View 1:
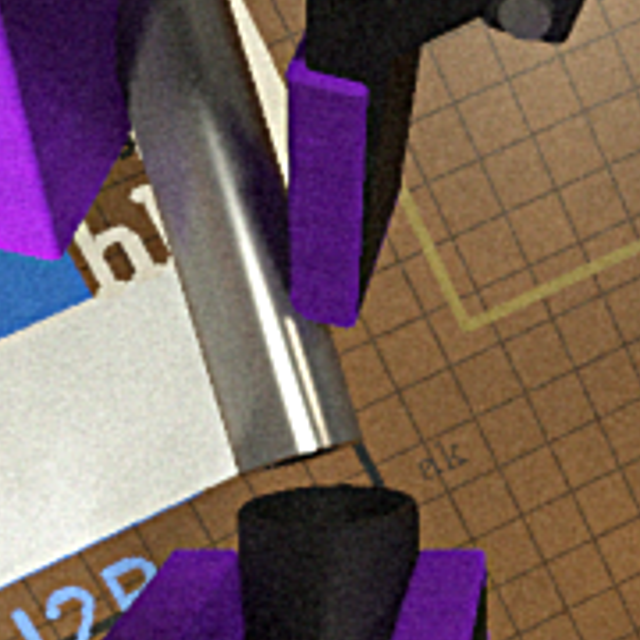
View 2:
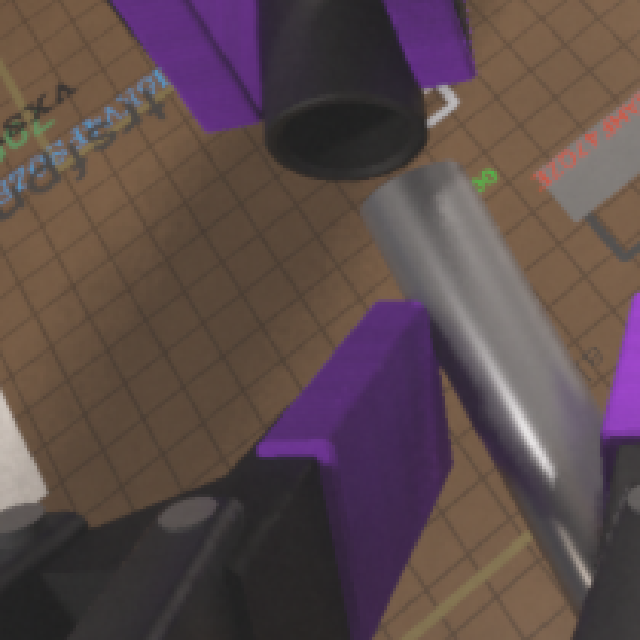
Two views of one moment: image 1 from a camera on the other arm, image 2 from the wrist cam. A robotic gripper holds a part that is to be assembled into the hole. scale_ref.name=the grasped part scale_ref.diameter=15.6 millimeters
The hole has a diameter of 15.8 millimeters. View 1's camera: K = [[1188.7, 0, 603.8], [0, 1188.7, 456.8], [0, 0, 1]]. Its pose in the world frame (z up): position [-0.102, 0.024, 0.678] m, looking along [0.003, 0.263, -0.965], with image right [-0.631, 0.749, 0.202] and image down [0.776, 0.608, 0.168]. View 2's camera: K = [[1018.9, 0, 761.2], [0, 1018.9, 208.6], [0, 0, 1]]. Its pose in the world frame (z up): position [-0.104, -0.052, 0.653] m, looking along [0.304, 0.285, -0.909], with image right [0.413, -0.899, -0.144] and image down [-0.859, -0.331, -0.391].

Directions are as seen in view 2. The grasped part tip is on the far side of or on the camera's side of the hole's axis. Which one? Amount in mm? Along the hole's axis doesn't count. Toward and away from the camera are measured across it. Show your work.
View 2: tip at (413, 191), hole at (349, 141)
View 1: tip at (302, 457), hole at (328, 504)
Let g be the gap along the axis, d the offset away from view 2's camera, and s the offset to the right in view 2
s ≈ 7.5 mm
In view 2 it looks 7.6 mm out along the axis: 0.82 g + 0.57 d - 0.02 s = 7.6
In view 1 it looks 5.9 mm out along the axis: 0.97 g + 0.22 d + 0.11 s = 5.9
Solving: g = 3.2 mm, d = 9.0 mm
Final answer: far side, 9.0 mm

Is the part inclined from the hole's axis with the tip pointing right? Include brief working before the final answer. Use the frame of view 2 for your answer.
Tip at (413, 191)
50 mm back along its center line: (586, 505)
If it were straight, that would be at (457, 546)
The difference has a component of 138.1 px right
At about 8.23 px/mm, that's 138.1 / 8.23 = 16.8 mm
Its back end leans asin(16.8 / 50) = 20° that way, so its tip points left
Final answer: no

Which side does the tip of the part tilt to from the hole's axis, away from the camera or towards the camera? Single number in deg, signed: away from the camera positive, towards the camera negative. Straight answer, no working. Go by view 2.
-9
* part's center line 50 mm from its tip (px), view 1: (183, 68)
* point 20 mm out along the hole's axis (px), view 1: (320, 329)
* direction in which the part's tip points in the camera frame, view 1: [0.29, 0.96, -0.01]
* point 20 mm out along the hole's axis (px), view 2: (361, 274)
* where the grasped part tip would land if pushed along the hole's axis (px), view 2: (410, 173)
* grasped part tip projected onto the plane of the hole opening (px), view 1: (303, 483)

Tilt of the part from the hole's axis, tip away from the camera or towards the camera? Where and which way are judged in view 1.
towards

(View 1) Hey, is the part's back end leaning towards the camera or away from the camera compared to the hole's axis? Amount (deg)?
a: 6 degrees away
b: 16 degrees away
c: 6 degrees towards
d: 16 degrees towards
b
